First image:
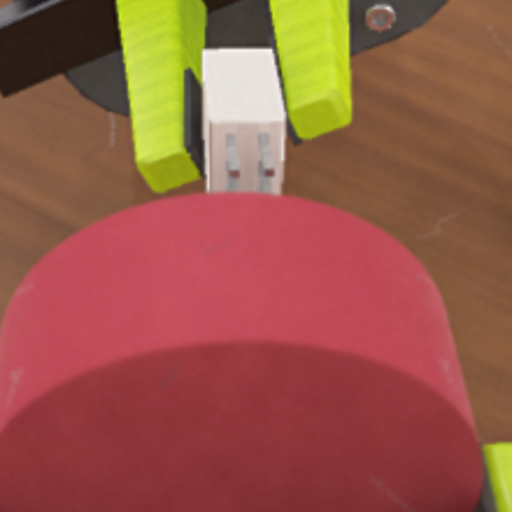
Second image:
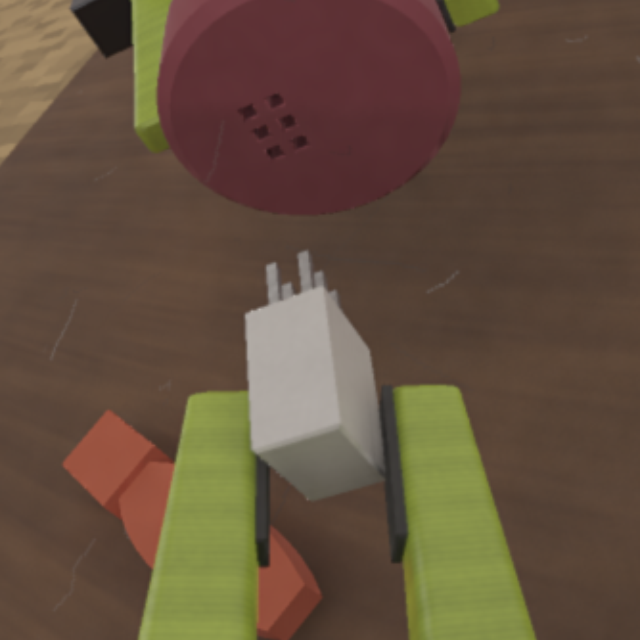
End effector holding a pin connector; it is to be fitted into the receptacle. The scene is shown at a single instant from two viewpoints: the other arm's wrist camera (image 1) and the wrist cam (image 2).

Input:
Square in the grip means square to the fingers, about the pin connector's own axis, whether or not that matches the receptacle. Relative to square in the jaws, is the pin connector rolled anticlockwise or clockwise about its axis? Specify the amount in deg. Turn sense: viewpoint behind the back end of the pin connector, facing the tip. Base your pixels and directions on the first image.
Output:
Anticlockwise, 25 deg
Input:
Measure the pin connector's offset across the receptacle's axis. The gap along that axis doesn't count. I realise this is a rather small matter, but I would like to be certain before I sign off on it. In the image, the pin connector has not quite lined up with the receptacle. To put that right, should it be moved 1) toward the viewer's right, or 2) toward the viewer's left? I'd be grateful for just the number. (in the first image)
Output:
1
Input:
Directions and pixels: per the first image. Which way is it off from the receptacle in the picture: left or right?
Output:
Left
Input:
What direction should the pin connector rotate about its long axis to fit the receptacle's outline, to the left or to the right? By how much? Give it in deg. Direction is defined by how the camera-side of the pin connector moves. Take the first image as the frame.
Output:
0 deg
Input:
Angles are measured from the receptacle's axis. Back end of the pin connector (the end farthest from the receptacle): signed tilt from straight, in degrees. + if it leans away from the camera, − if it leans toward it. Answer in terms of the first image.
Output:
2°
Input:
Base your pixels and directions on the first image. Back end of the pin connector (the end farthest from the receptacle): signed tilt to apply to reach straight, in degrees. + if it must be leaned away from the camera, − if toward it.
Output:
-2°
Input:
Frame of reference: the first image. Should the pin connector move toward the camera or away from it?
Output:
toward
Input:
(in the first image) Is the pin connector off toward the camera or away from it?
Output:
away
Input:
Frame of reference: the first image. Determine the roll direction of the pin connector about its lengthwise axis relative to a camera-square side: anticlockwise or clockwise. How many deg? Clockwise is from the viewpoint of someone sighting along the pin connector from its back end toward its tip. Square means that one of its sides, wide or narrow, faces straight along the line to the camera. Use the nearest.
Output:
Anticlockwise, 7 deg
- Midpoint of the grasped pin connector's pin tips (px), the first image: (251, 201)
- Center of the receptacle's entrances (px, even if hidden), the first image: (282, 351)
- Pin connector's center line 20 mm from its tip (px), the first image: (237, 97)
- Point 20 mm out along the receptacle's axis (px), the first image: (265, 199)
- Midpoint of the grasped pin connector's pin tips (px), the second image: (303, 281)
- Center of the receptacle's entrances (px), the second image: (274, 128)
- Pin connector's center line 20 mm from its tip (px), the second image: (322, 450)
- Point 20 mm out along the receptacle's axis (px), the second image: (280, 245)
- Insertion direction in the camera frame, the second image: [-0.02, -0.65, 0.76]
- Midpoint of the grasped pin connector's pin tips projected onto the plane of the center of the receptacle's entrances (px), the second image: (293, 141)
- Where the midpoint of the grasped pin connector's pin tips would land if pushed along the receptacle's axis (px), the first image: (267, 373)
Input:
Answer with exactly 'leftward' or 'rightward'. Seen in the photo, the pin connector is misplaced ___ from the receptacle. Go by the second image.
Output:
rightward
